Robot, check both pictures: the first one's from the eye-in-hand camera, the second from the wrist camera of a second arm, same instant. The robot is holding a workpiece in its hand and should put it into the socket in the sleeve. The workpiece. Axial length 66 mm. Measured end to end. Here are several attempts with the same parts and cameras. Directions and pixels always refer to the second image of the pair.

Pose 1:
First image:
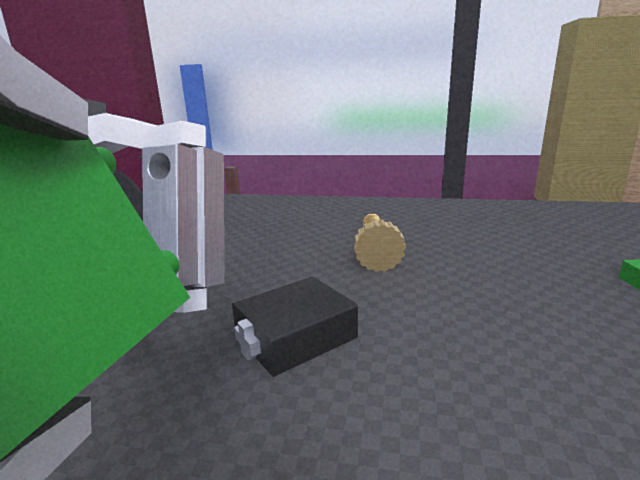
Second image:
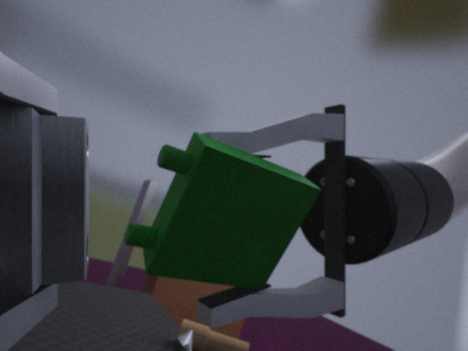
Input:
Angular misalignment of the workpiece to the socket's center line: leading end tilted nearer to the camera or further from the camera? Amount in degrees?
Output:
nearer, 7°

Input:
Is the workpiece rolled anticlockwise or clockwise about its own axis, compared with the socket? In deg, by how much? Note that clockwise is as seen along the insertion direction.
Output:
anticlockwise, 24°
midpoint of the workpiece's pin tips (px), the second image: [143, 195]
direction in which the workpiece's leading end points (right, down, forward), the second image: [-0.83, -0.29, -0.47]

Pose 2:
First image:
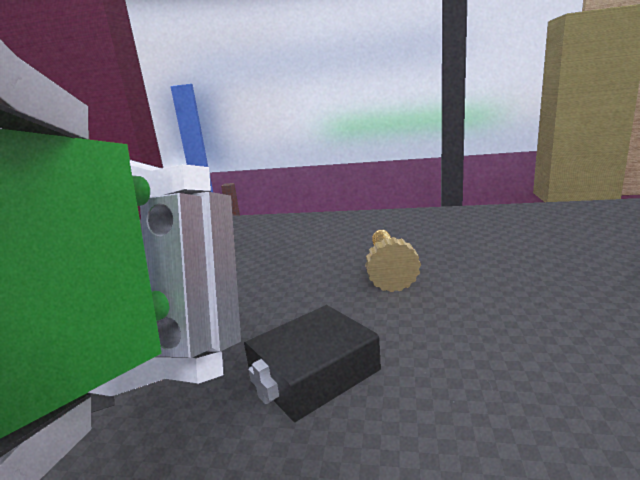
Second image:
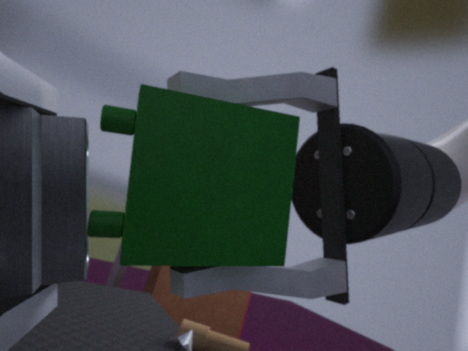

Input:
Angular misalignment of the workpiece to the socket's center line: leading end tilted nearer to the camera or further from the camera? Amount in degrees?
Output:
further, 3°

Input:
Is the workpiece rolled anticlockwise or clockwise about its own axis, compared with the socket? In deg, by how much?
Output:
anticlockwise, 1°
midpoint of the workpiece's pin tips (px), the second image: [95, 170]
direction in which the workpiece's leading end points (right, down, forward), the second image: [-0.93, -0.11, -0.34]

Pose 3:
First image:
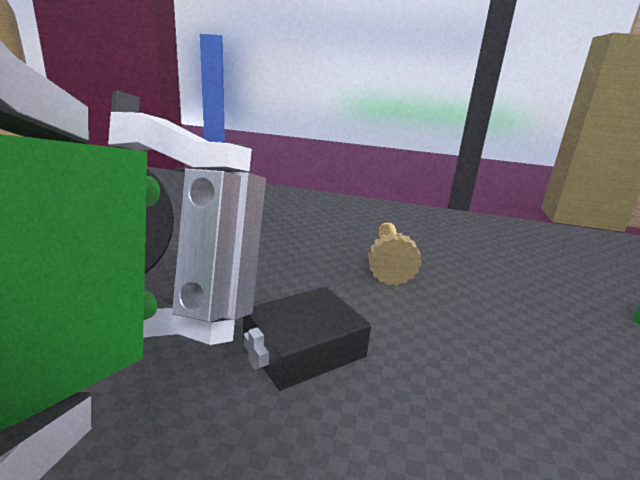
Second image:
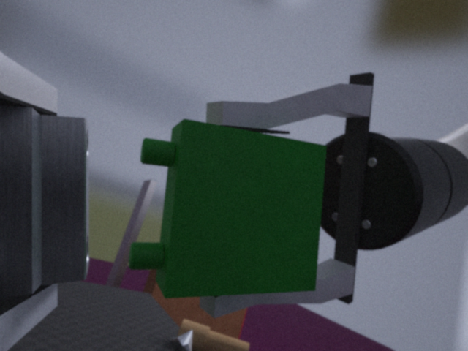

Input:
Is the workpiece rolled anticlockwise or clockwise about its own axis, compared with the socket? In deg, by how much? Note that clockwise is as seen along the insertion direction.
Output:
clockwise, 1°
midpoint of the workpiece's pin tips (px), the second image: [136, 202]
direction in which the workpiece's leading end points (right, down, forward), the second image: [-0.91, -0.11, -0.39]
